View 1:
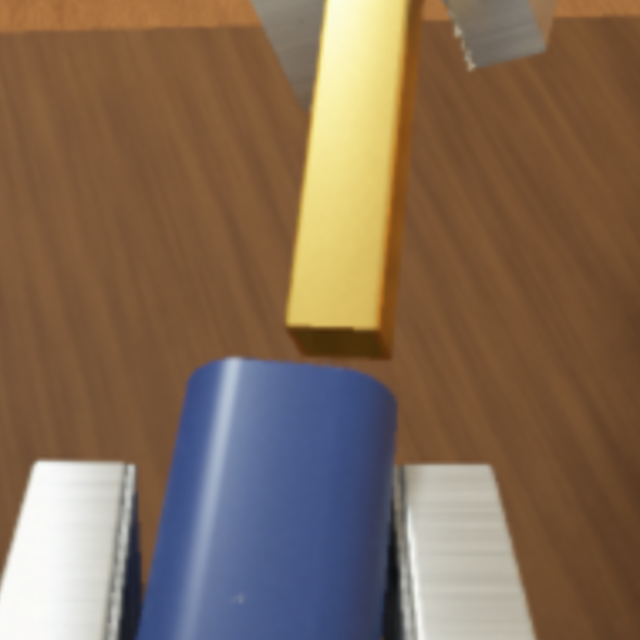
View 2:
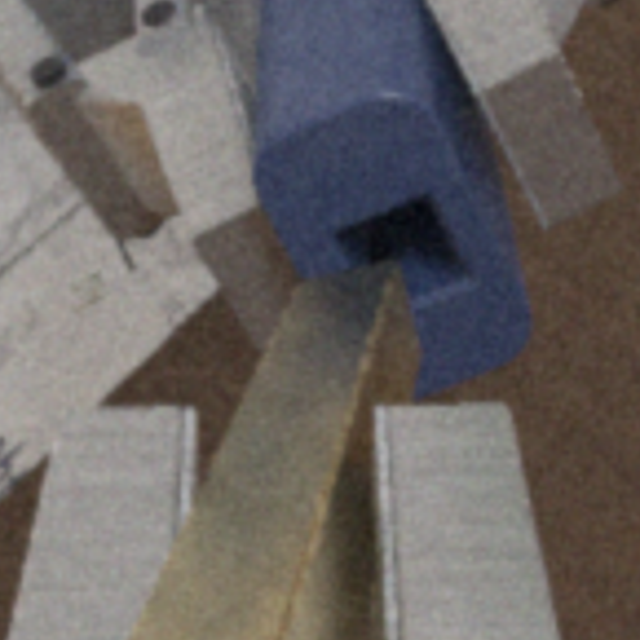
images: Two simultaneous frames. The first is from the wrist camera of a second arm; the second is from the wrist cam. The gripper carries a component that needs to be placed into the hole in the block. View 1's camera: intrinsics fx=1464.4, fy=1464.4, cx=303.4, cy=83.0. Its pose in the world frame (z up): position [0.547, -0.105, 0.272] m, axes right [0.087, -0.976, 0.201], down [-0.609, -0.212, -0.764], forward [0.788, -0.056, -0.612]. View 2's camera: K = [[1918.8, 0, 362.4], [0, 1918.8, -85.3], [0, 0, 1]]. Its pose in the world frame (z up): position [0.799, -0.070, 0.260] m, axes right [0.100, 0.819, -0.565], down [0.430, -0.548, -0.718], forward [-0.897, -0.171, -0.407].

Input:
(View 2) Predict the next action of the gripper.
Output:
Tilt the component's rear end 6 degrees right and 16 degrees to the far side, pivoting on its tip. Roll it 10 degrees counterclockwise, as seen from its rear end. Move the component 4.5 mm right and 1.8 mm to the far side. Then slide it straight in.
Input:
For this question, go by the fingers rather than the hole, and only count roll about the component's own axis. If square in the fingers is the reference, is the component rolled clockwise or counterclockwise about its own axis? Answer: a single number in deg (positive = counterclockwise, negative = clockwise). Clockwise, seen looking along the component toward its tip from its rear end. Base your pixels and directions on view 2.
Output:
14
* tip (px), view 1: [339, 343]
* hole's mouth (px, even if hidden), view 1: [290, 466]
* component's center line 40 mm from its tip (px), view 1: [373, 18]
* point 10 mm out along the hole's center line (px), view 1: [301, 383]
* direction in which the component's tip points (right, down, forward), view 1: [-0.11, 0.87, -0.47]
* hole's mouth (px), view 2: [400, 260]
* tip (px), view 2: [359, 320]
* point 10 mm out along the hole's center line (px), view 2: [406, 313]
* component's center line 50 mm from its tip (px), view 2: [288, 528]
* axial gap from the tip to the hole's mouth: 13.2 mm
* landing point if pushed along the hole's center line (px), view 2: [355, 249]
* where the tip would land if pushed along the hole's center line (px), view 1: [326, 452]
